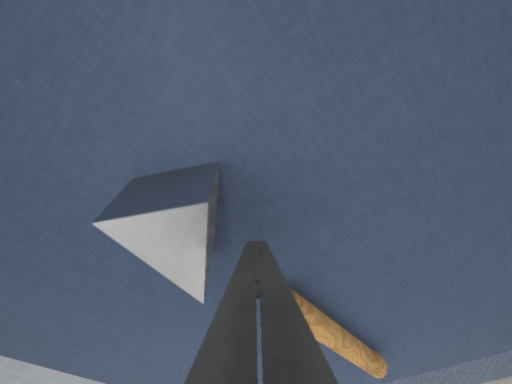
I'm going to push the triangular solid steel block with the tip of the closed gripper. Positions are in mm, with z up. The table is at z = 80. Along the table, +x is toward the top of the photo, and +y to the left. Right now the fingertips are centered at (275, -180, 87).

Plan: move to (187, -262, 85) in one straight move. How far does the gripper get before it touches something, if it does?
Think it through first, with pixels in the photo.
Path of the gripper's tip: (256, 242) to (348, 310)
Height above the table: 7 mm to 5 mm
Nothing is in the way.
Answer: All the way
